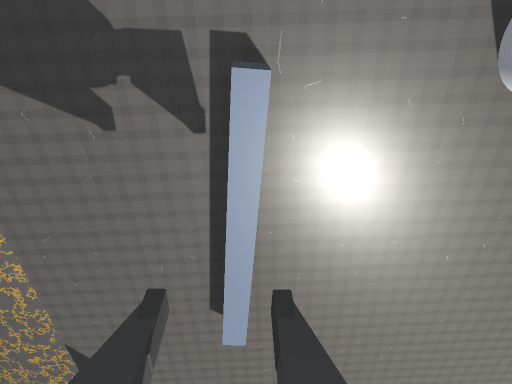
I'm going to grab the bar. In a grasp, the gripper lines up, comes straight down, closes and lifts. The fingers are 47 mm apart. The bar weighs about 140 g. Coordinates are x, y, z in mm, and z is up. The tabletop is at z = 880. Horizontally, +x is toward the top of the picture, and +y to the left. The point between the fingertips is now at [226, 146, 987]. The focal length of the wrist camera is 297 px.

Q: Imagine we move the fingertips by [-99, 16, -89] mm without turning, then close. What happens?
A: A finger hits the bar on the way in.

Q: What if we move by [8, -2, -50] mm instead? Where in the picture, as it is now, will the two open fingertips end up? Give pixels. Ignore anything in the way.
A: [190, 221] and [270, 222]

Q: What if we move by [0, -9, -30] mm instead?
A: [196, 255] and [283, 256]

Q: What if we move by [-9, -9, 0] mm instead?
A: [190, 313] and [290, 313]

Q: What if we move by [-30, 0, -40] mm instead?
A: [190, 282] and [265, 282]

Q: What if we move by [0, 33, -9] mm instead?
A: [102, 287] and [201, 287]

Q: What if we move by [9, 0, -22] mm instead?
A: [175, 253] and [268, 254]
